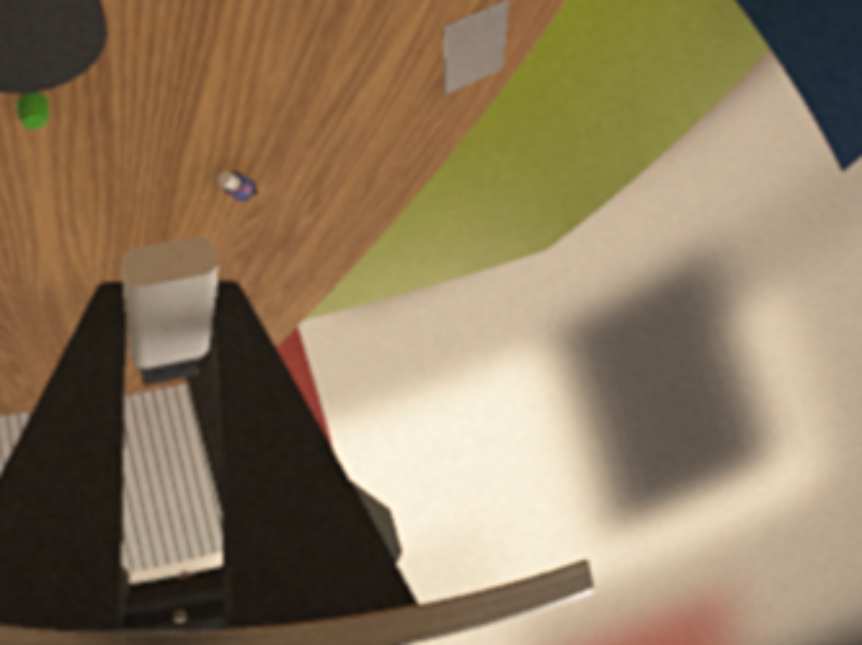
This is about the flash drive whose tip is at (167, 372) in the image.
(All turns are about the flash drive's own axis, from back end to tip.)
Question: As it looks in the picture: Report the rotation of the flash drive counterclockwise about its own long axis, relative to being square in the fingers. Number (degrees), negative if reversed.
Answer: 12
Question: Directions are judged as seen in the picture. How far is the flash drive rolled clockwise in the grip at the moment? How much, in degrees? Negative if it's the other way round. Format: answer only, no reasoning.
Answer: -12
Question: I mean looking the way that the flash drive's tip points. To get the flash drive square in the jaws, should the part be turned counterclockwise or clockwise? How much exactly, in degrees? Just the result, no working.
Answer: 12 degrees clockwise
